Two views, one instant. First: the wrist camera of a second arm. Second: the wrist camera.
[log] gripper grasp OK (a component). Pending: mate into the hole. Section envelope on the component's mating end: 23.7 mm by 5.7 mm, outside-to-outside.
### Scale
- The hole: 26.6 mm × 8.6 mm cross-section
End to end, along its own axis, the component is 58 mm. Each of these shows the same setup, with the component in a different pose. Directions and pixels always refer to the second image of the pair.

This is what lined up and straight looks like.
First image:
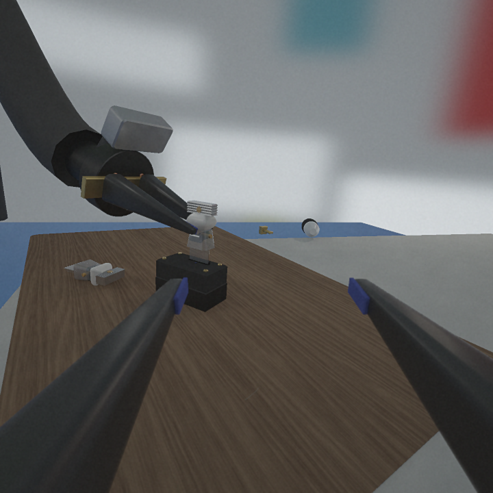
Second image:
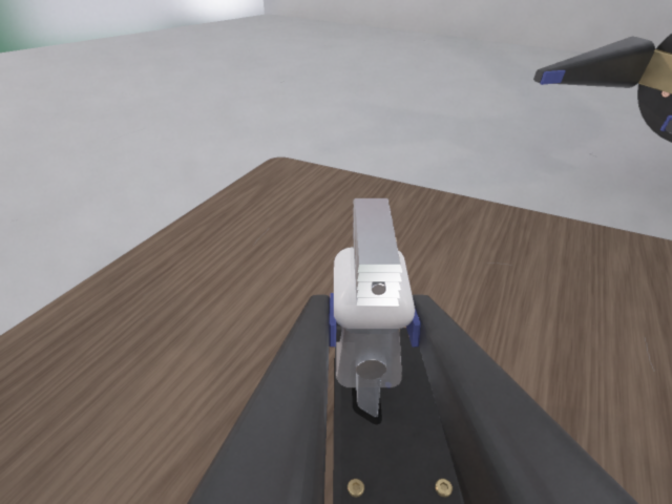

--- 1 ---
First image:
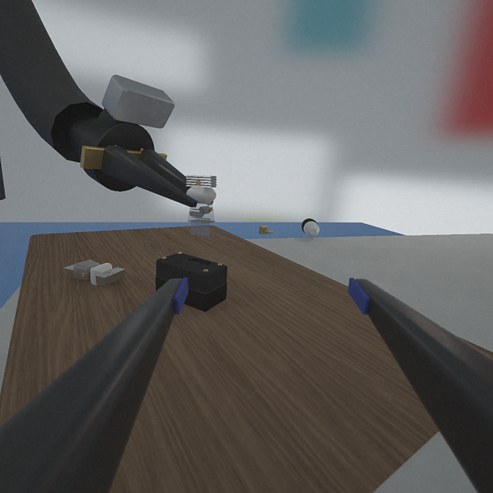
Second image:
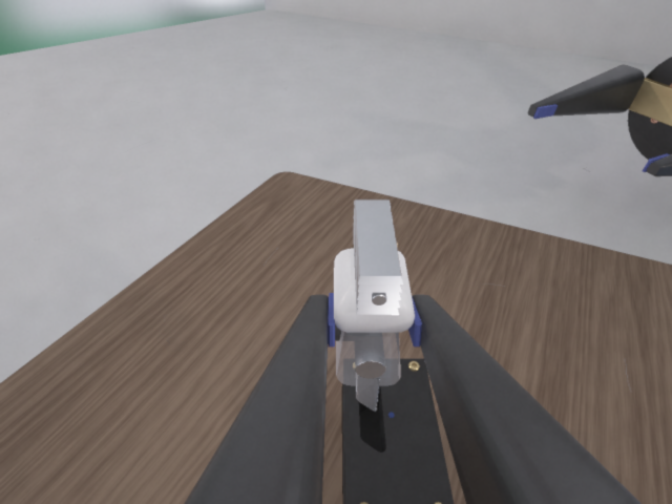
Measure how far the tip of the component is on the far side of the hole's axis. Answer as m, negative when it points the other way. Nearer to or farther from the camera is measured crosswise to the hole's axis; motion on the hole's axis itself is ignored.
-0.002

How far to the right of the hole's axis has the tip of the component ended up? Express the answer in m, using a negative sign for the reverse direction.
-0.003

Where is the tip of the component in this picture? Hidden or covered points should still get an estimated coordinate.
(364,377)

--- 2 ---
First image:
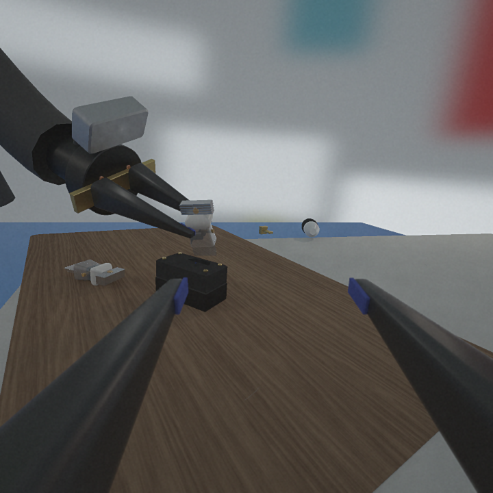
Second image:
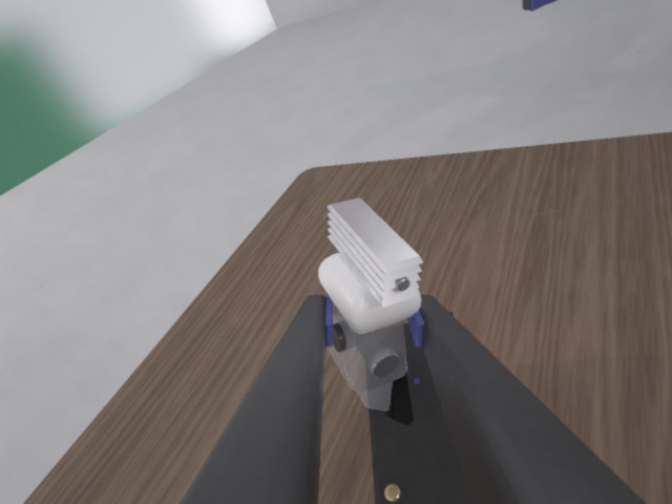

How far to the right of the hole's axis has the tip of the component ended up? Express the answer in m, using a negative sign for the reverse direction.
-0.009

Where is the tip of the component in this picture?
(362,384)

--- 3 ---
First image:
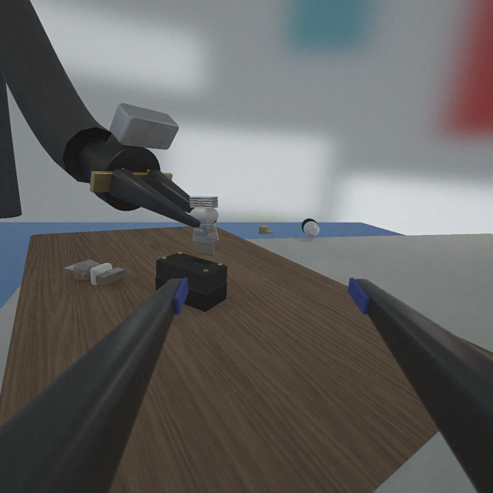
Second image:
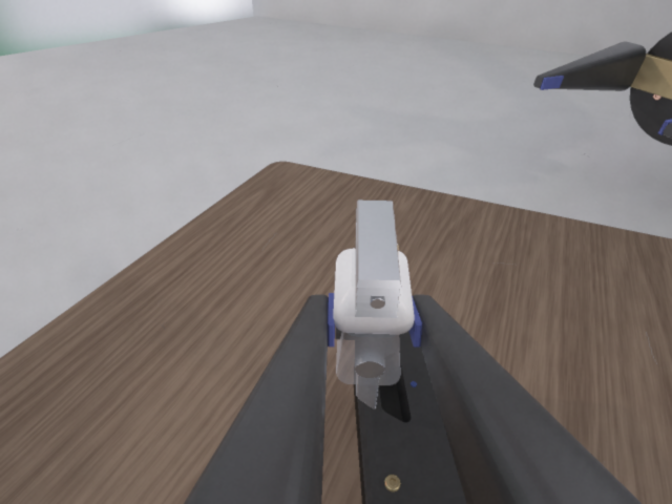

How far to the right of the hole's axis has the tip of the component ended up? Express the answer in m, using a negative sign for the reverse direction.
-0.009

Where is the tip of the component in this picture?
(365,375)

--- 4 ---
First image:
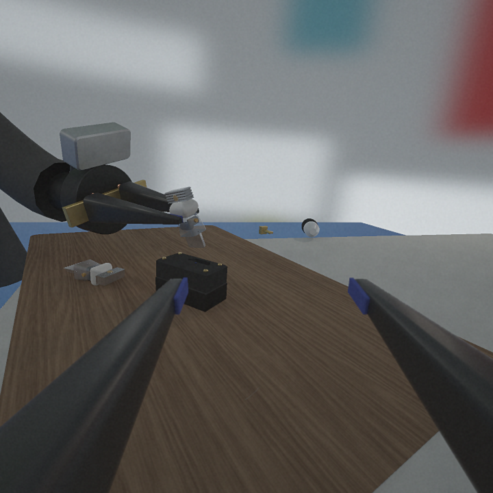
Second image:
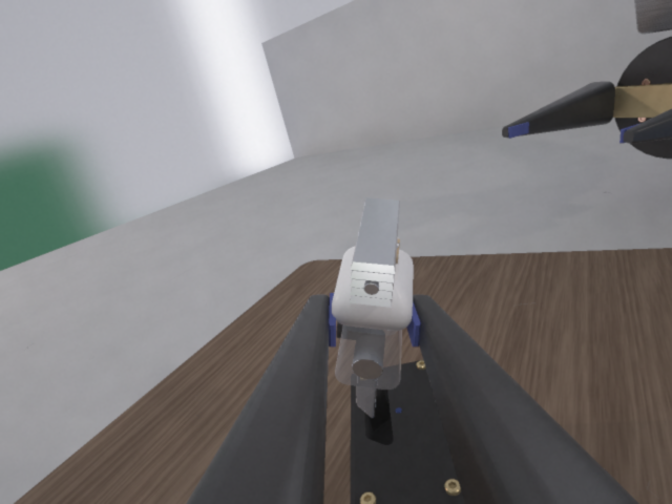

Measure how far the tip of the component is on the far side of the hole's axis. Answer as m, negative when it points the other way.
-0.003

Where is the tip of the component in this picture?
(368,384)

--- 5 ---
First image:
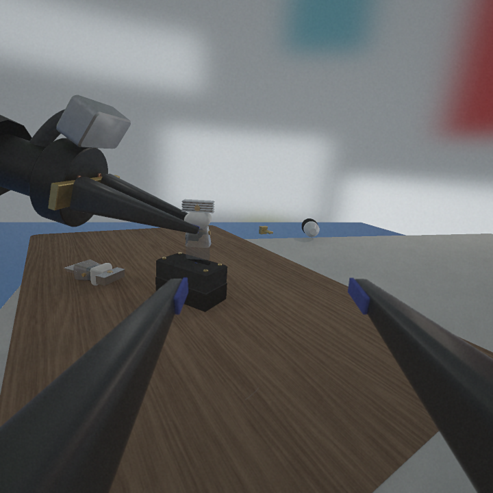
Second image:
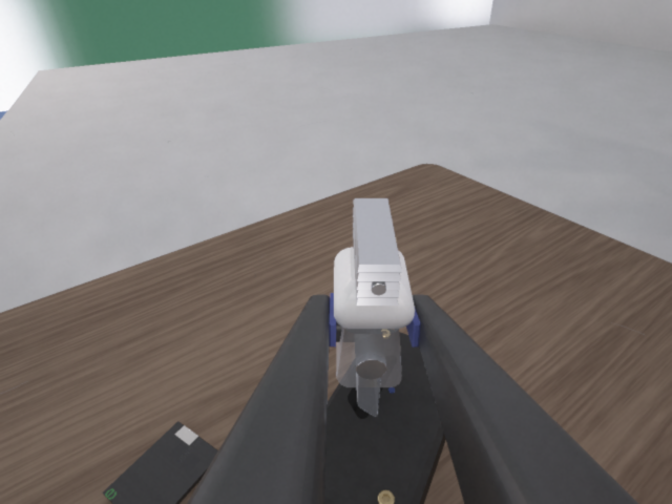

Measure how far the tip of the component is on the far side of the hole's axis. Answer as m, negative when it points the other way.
-0.003

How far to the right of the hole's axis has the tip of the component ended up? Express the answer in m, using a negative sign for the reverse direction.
-0.002

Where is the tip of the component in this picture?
(365,384)
